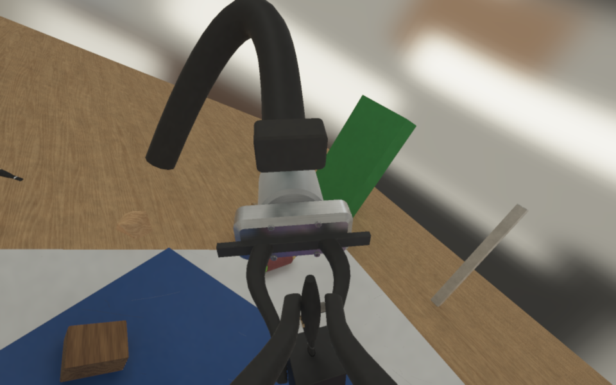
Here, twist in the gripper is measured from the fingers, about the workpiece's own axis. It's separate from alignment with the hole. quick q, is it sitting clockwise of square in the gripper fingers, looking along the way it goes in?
no
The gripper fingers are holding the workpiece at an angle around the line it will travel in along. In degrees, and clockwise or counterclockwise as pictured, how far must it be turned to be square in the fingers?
17 degrees, clockwise
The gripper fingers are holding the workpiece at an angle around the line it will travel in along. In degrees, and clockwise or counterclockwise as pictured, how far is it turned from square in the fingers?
17 degrees, counterclockwise
